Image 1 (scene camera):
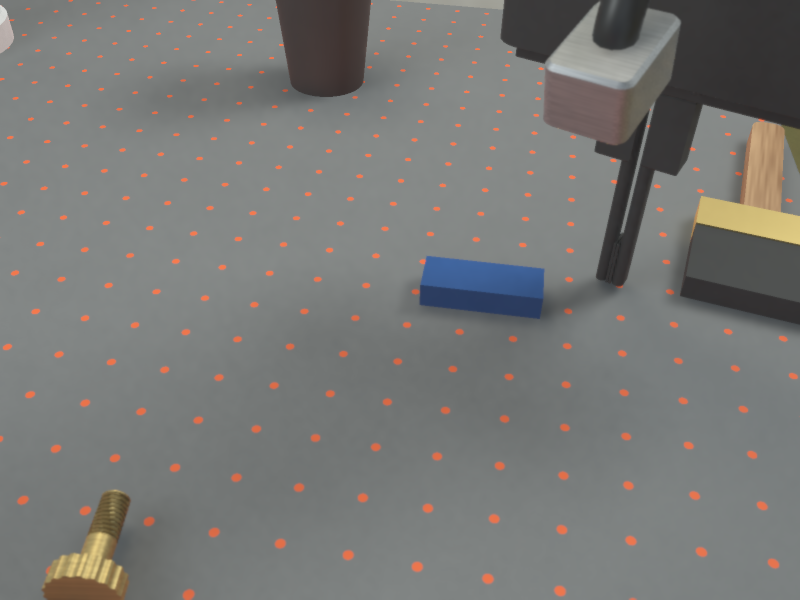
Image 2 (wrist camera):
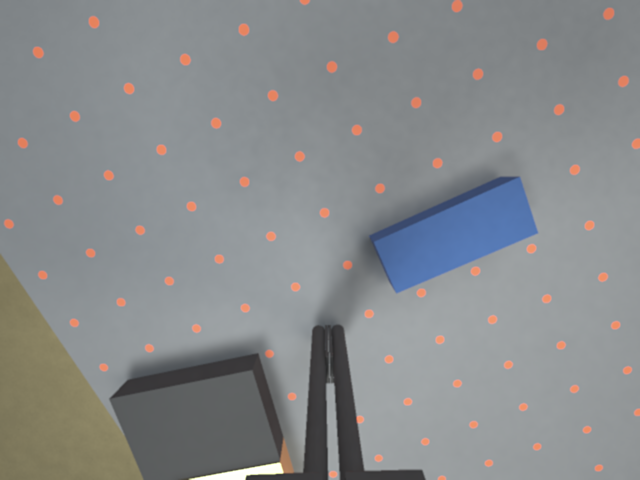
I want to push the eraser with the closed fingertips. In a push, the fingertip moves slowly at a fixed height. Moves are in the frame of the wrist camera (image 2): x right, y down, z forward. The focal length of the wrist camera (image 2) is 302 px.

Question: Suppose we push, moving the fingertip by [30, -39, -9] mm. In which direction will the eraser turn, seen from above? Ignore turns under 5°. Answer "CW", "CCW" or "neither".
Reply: CW

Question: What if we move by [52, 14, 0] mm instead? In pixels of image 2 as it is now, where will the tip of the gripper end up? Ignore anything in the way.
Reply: [452, 369]

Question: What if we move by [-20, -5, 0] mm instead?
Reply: [280, 324]
